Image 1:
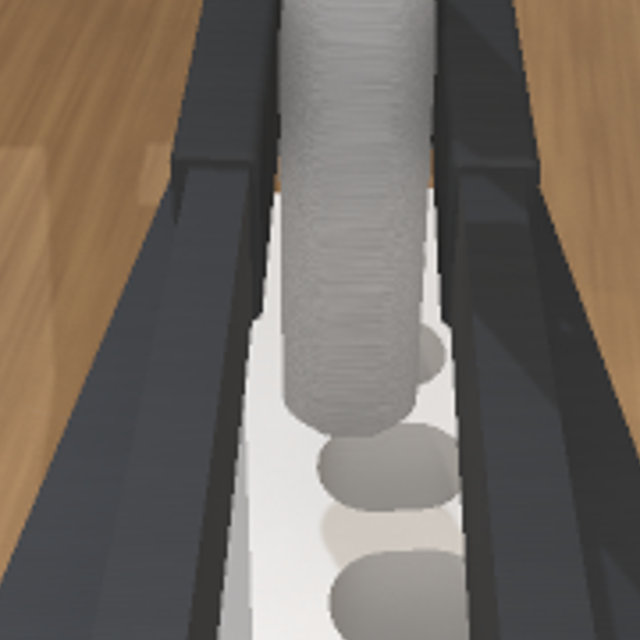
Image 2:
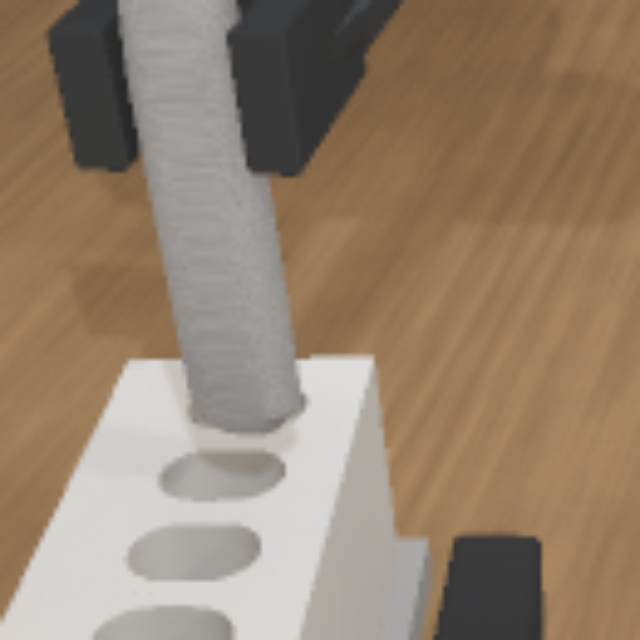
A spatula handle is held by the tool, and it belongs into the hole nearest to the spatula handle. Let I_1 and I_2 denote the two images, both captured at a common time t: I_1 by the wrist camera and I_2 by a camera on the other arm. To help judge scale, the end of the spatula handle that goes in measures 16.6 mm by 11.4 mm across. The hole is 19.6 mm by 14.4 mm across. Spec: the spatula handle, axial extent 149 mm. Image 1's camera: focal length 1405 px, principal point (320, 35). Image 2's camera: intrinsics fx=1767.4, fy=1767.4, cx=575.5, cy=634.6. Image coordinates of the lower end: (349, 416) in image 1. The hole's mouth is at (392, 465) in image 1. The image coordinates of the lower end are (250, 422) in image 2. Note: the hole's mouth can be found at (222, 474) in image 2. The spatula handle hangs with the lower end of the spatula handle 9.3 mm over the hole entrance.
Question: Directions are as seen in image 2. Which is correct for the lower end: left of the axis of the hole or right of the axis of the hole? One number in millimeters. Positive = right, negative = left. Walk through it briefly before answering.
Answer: Lower end at (250, 422), hole at (222, 474)
Gap along the axis ≈ 9.3 mm
Pushed straight in, it lands at (259, 474)
Its miss has a component of 36.8 px right
Scale that way ≈ 6.58 px/mm
Offset = 36.8 / 6.58 = 5.6 mm
Final answer: 5.6

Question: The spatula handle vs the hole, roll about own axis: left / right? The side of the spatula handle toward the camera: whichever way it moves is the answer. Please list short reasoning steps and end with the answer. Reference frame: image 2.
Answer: Across its lower end, its midline runs from (219, 421) to (282, 424)
Matched to the hole, that would run from (218, 423) to (283, 422)
So it's rolled about 6° left
Final answer: Left

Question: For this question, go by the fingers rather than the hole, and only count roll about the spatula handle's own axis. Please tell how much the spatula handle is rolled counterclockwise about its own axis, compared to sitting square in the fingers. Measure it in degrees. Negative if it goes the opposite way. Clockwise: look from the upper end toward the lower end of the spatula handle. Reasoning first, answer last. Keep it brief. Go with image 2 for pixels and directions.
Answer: Across its lower end, its midline runs from (219, 421) to (282, 424)
Square in the fingers, that would run from (219, 421) to (282, 424)
So it's rolled about 0°
Final answer: 0

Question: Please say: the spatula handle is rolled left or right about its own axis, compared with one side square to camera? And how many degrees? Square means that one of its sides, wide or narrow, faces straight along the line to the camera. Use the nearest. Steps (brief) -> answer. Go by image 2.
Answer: Across its lower end, its midline runs from (219, 421) to (282, 424)
Square to the camera, that would run from (217, 427) to (283, 417)
So it's rolled about 22° left
Final answer: 22° left
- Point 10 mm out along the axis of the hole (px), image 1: (395, 410)
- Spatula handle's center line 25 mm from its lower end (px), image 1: (352, 263)
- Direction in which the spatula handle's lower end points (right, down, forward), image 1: [-0.01, 0.85, 0.52]
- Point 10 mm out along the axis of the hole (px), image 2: (211, 418)
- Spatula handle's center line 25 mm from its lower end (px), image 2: (224, 271)
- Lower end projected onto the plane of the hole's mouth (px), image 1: (347, 467)
